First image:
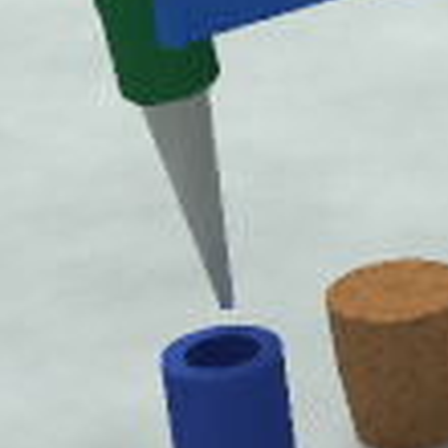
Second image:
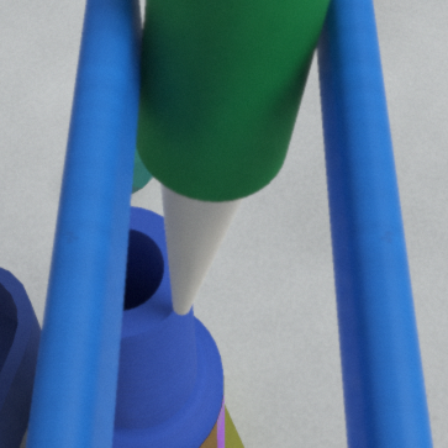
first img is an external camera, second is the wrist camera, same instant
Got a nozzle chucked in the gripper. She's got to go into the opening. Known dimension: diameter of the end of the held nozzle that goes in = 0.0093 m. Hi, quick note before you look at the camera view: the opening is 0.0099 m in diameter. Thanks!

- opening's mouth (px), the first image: (221, 351)
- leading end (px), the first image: (227, 307)
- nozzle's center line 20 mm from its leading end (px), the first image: (191, 164)
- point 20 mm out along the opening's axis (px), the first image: (201, 208)
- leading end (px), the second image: (181, 306)
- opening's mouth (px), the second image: (120, 268)
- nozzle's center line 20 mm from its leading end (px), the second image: (199, 206)
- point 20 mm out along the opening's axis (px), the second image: (103, 178)
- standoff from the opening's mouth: 2.1 mm
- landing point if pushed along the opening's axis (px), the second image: (182, 314)
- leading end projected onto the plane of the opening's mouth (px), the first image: (229, 321)

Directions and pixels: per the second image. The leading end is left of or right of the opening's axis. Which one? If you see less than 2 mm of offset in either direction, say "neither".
right

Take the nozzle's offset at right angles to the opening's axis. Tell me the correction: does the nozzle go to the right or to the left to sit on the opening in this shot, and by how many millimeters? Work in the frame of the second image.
To the left, 6.0 millimeters

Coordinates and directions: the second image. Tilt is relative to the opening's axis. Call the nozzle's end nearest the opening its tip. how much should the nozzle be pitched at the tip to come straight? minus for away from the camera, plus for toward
-2.1°

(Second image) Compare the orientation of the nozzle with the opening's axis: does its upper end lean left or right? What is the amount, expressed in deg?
7.3 degrees right

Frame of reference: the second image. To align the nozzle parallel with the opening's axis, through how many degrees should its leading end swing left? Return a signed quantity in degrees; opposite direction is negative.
-7.3

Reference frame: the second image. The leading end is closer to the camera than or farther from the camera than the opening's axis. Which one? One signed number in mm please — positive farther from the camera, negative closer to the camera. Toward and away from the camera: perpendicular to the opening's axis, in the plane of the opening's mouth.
-6.5

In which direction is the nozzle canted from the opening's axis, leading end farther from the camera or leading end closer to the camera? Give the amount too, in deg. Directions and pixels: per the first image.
4.6 degrees closer

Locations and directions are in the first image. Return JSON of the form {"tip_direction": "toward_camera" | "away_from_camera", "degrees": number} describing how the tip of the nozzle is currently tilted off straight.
{"tip_direction": "toward_camera", "degrees": 4.6}
